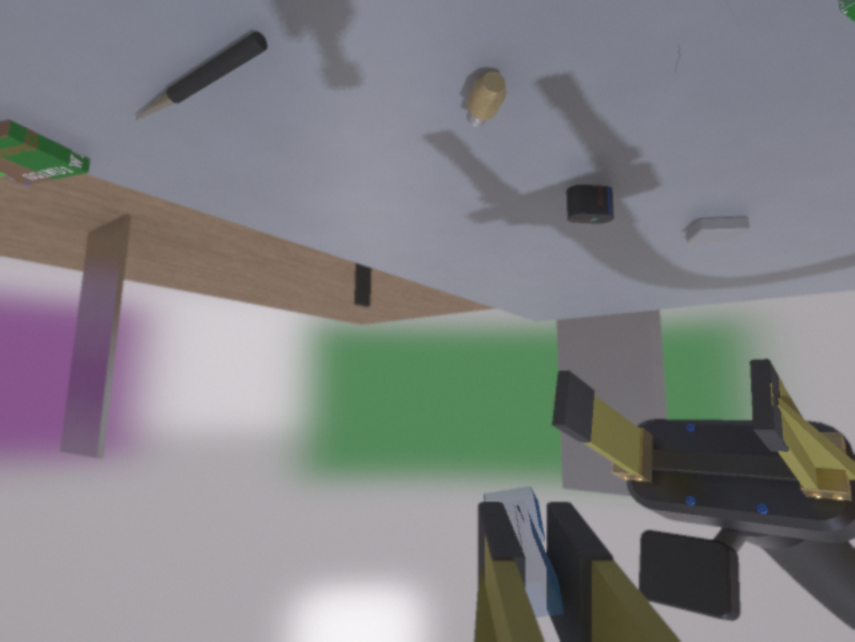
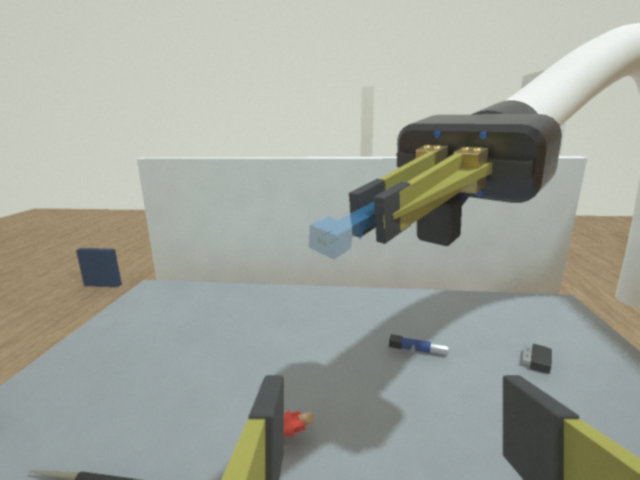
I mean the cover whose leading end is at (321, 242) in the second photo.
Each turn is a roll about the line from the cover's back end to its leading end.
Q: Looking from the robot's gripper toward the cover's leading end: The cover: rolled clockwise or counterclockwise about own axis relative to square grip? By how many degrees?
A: 10° counterclockwise
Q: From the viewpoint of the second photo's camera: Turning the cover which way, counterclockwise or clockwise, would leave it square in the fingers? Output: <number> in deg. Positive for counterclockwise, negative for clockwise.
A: 10
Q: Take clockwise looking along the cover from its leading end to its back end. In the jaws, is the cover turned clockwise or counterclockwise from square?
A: Clockwise
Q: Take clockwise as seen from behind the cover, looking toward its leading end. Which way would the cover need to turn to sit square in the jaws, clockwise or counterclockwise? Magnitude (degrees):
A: 10° clockwise
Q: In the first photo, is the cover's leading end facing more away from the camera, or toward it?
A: Away
